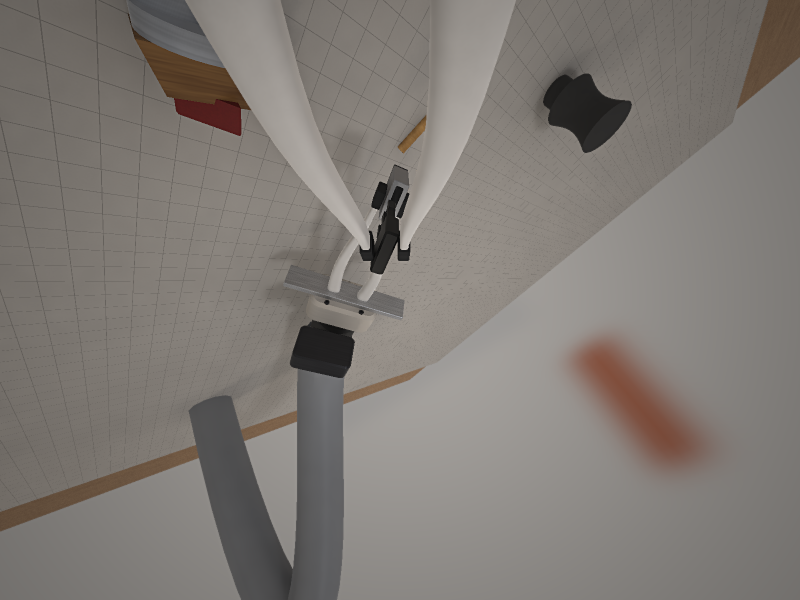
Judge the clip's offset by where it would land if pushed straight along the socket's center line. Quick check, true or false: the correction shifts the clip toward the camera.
True
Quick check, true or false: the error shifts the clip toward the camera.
False
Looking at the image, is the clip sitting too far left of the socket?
Yes
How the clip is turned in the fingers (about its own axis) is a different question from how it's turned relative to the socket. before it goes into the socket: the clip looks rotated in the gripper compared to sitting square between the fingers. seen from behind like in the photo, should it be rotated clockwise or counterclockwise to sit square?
counterclockwise
